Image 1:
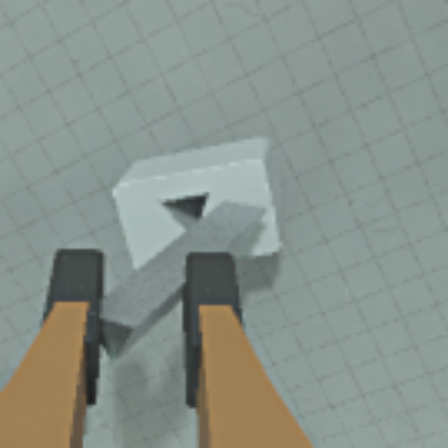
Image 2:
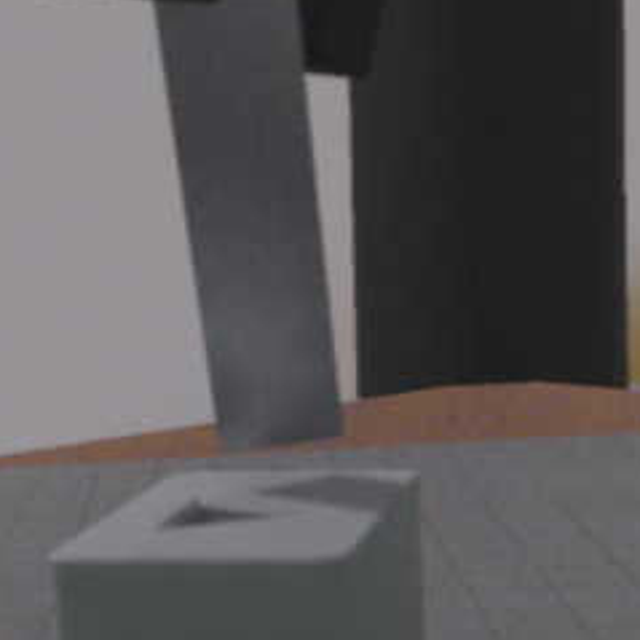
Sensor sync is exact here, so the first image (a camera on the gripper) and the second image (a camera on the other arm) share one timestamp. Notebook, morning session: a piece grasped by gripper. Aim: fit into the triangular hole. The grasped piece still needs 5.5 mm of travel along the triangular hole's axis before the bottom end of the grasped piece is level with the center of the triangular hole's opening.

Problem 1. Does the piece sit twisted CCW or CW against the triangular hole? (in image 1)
It sits twisted 13° CW.
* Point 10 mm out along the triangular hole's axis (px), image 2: (215, 410)
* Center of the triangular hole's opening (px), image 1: (187, 212)
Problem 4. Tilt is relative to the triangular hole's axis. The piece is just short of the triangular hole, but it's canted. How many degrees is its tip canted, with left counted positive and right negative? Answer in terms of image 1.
-17°
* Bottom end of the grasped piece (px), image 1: (245, 217)
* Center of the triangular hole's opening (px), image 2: (221, 513)
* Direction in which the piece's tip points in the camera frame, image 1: [0.51, -0.46, 0.73]
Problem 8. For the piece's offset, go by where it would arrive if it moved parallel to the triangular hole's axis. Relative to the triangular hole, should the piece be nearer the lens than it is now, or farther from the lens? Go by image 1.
Farther
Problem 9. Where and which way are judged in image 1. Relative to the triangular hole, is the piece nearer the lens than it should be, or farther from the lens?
Nearer
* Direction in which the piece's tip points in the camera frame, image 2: [0.11, 0.85, 0.52]
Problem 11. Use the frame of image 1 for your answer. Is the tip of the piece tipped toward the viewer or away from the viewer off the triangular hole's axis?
Toward
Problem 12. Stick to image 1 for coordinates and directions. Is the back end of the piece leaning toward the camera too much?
No
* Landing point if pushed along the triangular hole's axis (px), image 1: (247, 210)
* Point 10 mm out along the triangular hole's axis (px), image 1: (181, 225)
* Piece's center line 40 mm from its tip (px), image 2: (230, 56)
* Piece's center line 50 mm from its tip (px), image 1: (147, 302)
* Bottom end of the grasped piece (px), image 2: (278, 429)
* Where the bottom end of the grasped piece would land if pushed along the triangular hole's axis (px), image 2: (281, 481)
